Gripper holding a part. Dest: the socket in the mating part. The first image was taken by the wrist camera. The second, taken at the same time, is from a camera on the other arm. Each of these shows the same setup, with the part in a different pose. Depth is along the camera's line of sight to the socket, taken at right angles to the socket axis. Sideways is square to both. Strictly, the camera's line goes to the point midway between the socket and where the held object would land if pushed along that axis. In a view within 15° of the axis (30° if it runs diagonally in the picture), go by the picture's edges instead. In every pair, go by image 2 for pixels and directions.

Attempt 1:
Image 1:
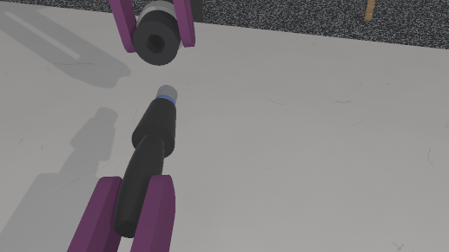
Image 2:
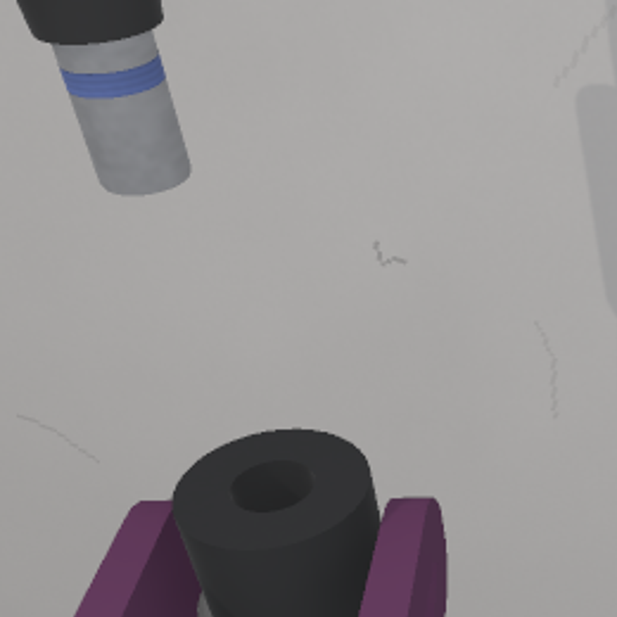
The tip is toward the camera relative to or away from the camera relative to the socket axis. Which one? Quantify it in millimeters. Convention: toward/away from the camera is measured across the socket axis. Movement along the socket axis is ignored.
12.4 mm away

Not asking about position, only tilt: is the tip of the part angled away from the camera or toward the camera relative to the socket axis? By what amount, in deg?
0°

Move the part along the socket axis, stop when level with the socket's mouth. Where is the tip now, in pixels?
[226, 429]

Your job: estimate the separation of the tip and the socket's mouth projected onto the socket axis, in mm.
28.7

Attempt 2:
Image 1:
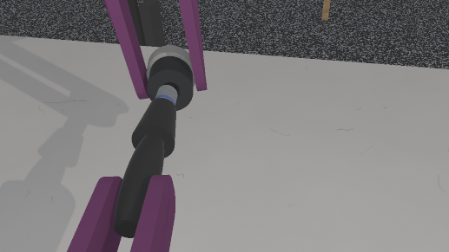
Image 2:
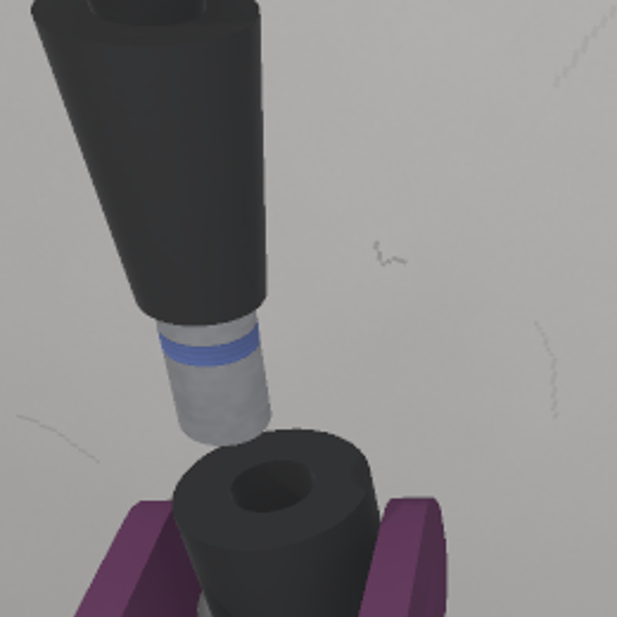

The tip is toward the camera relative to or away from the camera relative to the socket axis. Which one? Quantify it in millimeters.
4.7 mm toward

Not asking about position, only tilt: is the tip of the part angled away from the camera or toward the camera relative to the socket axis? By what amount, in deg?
3° away

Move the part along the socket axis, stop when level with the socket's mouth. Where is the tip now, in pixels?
[256, 517]

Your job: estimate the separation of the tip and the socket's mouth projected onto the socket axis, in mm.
11.9

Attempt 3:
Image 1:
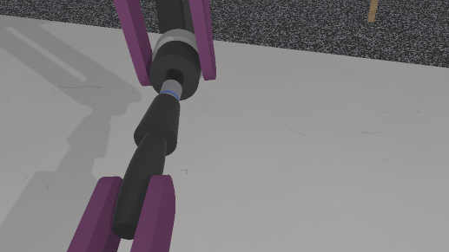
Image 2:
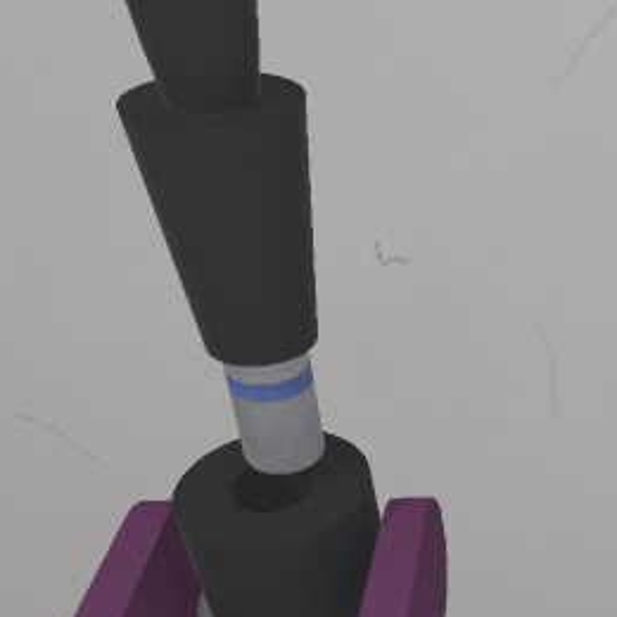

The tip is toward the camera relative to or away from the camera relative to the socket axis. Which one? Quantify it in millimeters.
2.4 mm away

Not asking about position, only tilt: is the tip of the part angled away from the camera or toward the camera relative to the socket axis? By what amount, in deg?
1° toward

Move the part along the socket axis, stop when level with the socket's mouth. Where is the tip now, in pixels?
[289, 467]

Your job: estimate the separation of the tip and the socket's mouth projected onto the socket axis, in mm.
2.1

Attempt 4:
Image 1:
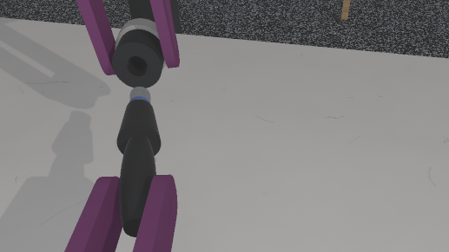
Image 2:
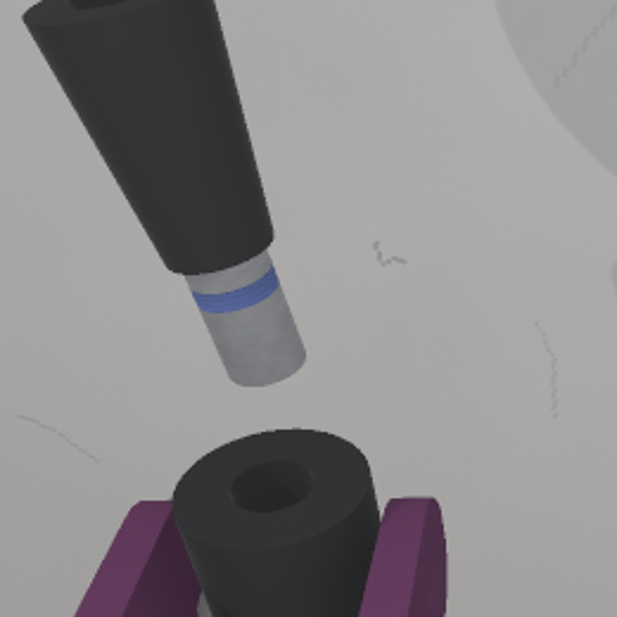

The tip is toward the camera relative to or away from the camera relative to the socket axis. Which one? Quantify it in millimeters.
8.0 mm away

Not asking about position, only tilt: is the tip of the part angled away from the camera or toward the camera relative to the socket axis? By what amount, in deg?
3° toward

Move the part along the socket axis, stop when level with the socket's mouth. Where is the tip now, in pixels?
[287, 437]

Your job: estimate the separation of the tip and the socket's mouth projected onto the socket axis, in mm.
9.2

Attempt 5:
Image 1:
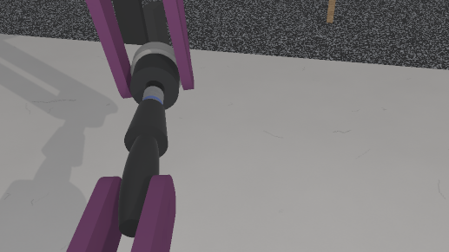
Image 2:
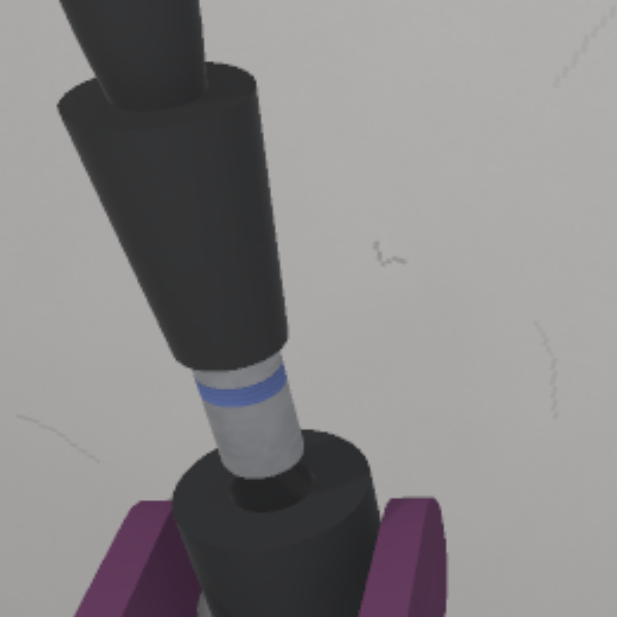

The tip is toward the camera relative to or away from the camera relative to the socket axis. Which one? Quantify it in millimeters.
0.1 mm away

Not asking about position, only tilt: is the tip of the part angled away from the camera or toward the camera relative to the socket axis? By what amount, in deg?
0°

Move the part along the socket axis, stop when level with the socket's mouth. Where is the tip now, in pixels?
[272, 484]

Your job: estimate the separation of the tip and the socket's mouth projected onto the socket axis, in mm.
3.9
